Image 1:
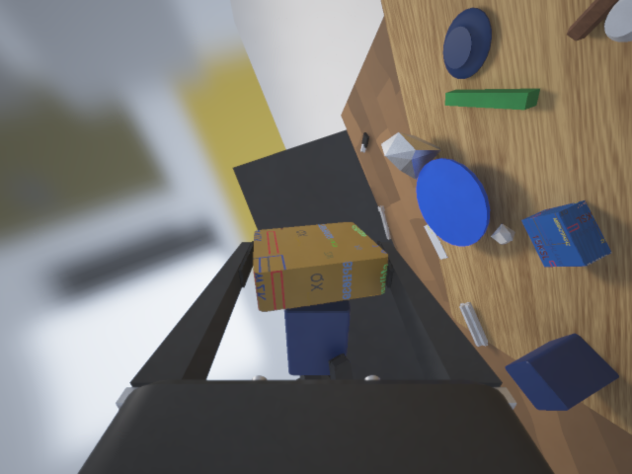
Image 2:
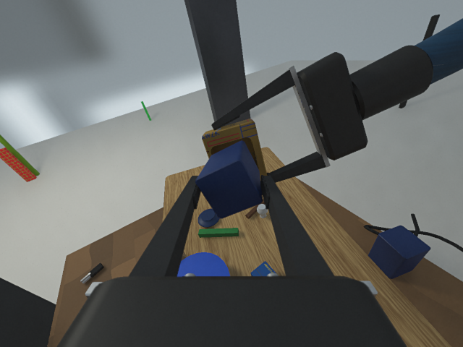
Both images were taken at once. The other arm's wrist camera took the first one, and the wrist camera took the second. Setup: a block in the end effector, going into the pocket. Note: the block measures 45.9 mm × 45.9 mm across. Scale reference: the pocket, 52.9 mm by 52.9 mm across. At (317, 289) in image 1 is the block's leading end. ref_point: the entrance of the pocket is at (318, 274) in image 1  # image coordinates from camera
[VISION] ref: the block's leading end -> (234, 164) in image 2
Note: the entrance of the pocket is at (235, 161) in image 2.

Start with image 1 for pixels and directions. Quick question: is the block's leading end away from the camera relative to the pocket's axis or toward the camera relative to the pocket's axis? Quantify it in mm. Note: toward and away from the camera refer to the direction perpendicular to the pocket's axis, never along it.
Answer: 1 mm away
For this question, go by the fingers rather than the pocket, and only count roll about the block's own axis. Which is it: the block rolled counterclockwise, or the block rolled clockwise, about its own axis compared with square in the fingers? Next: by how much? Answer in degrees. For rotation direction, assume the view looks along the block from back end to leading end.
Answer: 28 deg counterclockwise
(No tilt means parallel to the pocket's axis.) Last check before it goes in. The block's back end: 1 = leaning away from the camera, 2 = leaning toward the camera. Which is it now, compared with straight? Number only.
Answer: 1
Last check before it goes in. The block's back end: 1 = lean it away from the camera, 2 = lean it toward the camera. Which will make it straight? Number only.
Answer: 2
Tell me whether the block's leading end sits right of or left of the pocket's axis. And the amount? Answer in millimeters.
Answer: 1 mm left
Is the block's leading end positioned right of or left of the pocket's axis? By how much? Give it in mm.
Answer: 1 mm left
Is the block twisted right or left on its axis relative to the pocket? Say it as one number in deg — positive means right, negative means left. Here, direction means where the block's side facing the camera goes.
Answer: -12
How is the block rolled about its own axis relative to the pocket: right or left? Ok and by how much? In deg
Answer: 12 deg left
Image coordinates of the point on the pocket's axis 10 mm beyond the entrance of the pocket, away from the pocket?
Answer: (318, 286)
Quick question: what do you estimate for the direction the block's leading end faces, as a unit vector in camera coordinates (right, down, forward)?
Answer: [0.00, -0.89, -0.46]
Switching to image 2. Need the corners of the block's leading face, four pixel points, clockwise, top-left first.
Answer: (210, 156), (242, 140), (259, 172), (227, 186)
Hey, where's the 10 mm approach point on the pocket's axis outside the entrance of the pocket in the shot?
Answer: (235, 164)
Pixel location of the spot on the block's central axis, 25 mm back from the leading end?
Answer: (233, 172)
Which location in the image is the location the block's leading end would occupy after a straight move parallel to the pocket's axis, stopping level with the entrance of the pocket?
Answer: (234, 161)
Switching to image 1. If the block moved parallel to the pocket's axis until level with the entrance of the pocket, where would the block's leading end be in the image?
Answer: (316, 274)
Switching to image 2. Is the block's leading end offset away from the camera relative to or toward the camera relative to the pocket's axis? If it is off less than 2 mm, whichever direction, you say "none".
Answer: none
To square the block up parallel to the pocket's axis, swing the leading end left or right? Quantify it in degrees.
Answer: 5 deg left
